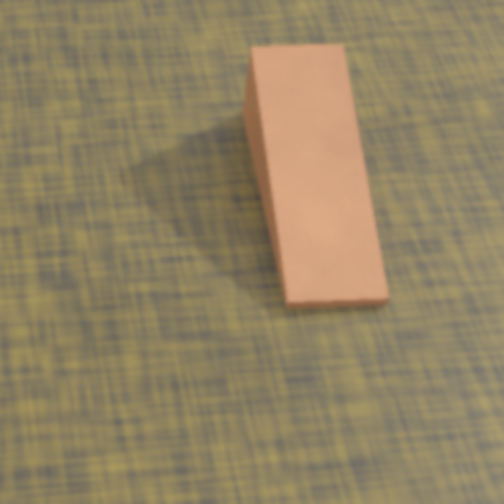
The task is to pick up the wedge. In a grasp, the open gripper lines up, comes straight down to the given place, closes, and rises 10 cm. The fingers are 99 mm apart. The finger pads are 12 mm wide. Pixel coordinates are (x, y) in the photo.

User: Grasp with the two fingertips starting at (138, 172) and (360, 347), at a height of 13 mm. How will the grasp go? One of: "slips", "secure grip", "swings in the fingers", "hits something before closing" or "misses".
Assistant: misses
